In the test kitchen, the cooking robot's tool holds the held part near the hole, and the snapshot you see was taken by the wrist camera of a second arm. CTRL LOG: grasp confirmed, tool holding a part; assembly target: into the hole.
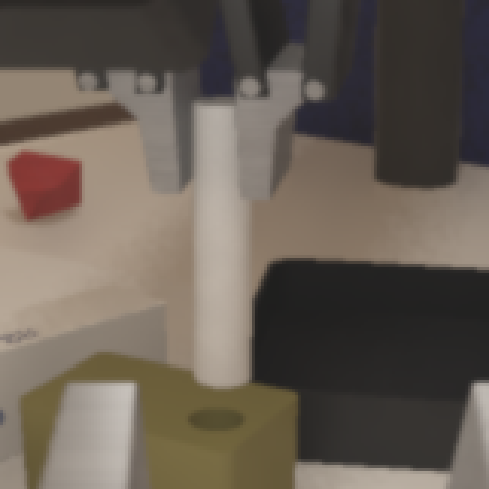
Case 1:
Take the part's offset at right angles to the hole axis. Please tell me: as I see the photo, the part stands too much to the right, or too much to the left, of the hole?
Too much to the right
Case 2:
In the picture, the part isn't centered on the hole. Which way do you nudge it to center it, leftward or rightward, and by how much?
Leftward, 2 mm
